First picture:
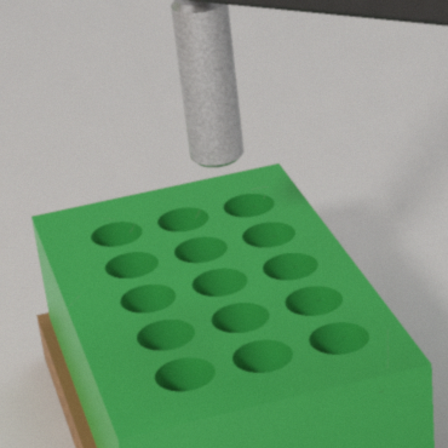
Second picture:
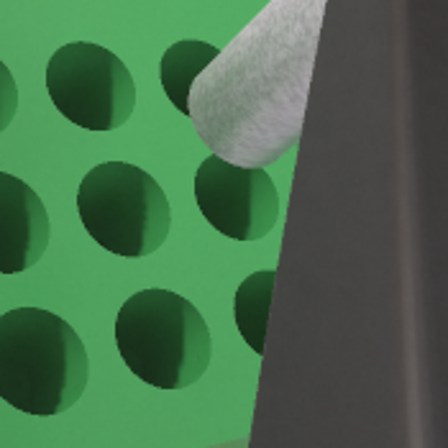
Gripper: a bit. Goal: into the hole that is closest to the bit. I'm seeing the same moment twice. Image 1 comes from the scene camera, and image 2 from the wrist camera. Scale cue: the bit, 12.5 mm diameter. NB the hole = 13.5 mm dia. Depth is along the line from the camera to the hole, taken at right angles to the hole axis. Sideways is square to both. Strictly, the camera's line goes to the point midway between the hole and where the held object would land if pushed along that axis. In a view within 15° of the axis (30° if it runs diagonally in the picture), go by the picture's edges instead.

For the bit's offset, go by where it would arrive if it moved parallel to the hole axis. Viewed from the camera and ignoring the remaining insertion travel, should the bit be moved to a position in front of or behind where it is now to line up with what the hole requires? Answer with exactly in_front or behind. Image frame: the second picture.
behind
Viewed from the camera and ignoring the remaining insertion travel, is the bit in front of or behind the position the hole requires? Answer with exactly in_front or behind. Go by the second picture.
in_front
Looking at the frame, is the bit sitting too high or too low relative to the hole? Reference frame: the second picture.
Too low
